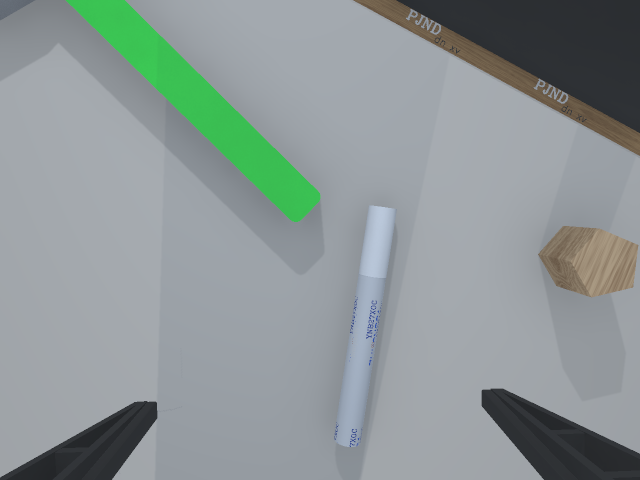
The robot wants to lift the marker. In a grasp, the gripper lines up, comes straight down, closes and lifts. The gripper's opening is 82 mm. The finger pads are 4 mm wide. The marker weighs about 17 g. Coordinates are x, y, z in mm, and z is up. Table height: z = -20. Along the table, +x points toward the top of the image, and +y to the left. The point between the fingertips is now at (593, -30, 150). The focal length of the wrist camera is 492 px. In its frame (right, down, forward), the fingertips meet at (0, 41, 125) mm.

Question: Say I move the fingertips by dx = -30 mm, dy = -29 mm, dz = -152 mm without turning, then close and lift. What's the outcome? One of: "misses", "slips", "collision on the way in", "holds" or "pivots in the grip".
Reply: misses

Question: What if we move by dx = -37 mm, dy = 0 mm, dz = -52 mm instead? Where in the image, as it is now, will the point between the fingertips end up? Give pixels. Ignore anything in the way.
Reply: (318, 446)

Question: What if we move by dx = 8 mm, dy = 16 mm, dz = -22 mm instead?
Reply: (265, 346)

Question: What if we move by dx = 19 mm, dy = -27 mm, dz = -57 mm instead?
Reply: (391, 290)

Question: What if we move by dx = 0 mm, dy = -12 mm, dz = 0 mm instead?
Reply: (365, 403)

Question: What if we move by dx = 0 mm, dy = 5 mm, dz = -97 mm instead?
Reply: (306, 317)

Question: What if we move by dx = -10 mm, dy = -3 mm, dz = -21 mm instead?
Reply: (329, 408)
